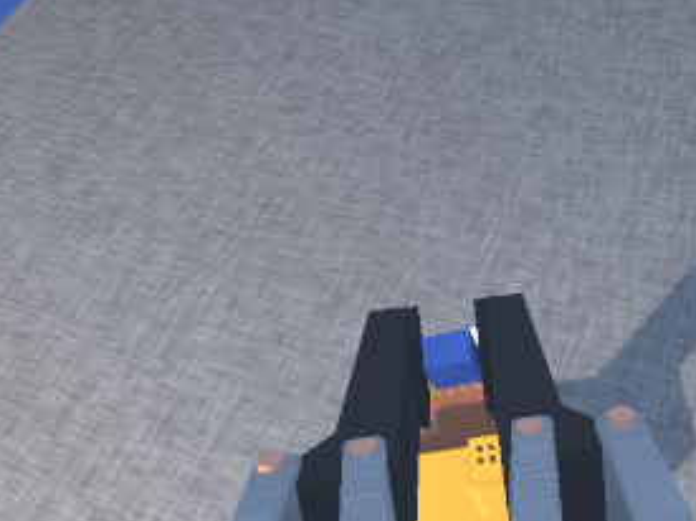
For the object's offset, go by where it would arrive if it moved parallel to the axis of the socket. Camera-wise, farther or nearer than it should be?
Farther

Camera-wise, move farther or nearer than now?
Nearer

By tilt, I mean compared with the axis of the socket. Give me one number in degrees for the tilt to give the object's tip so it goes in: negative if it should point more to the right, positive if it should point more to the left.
+5.2°

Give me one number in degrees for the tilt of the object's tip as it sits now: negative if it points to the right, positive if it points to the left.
-5.2°

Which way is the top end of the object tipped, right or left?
It's tipped left.
